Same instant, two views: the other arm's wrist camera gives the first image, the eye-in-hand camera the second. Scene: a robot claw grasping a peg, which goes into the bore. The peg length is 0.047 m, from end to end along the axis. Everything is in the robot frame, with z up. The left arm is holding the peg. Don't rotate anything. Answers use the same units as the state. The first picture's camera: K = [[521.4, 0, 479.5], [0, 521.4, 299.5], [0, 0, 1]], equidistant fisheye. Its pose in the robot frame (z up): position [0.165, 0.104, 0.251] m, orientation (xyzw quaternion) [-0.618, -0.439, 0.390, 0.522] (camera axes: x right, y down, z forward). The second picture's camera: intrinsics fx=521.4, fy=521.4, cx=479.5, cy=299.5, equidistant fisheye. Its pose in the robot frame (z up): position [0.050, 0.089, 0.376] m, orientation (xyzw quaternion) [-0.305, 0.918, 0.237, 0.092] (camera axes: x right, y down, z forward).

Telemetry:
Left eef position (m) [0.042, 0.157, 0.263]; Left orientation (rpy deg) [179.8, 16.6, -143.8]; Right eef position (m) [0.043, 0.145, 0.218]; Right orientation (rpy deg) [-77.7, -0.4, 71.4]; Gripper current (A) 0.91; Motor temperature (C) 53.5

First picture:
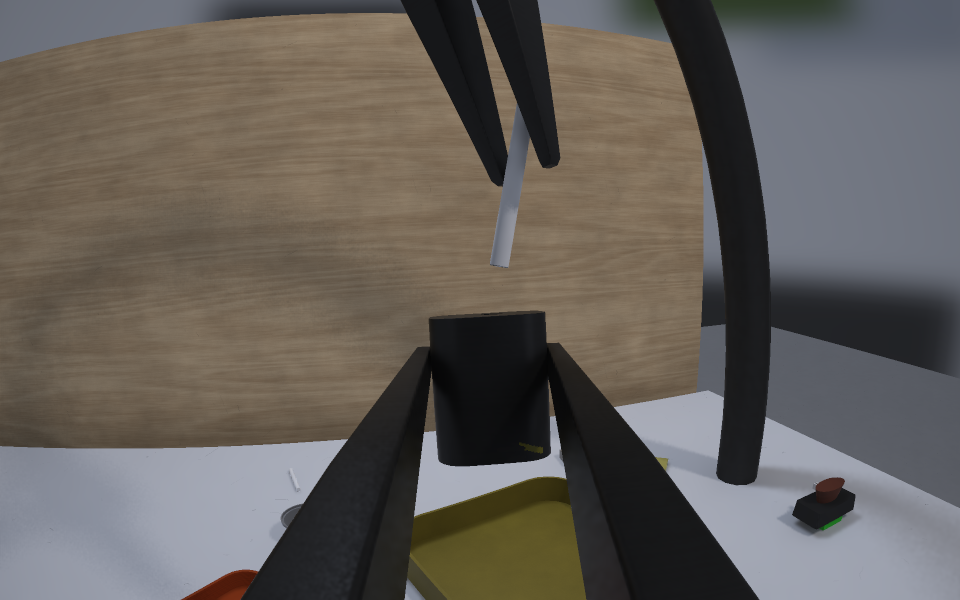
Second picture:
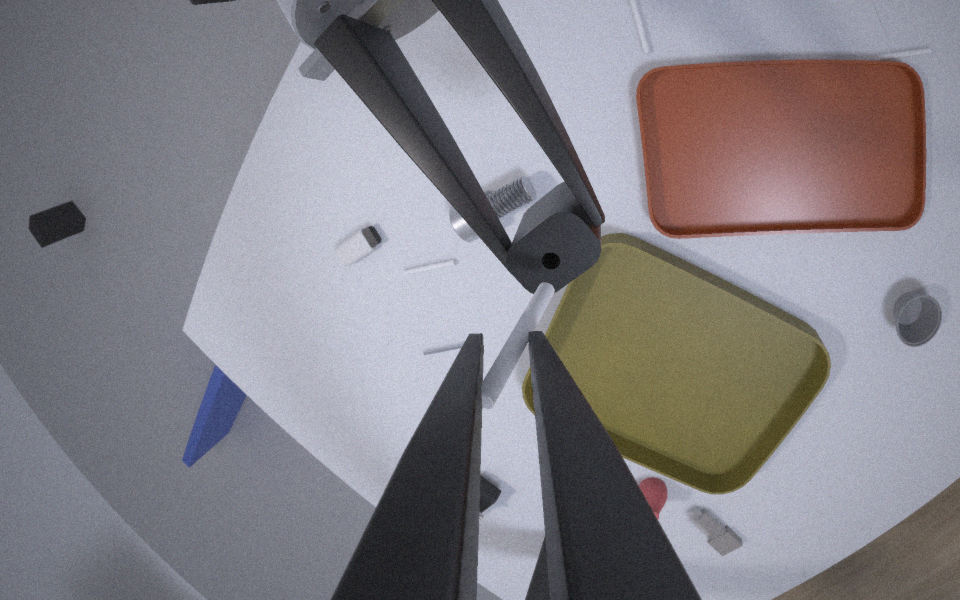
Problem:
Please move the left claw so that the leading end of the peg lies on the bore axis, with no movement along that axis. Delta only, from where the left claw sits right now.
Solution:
[0.002, -0.003, 0.000]
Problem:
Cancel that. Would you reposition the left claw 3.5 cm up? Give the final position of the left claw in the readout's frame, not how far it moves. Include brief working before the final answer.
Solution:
Now at [0.042, 0.157, 0.263]
Move by [0.000, 0.000, 0.035]
x: 0.042 + 0.000 = 0.042
y: 0.157 + 0.000 = 0.157
z: 0.263 + 0.035 = 0.298
So: [0.042, 0.157, 0.298]
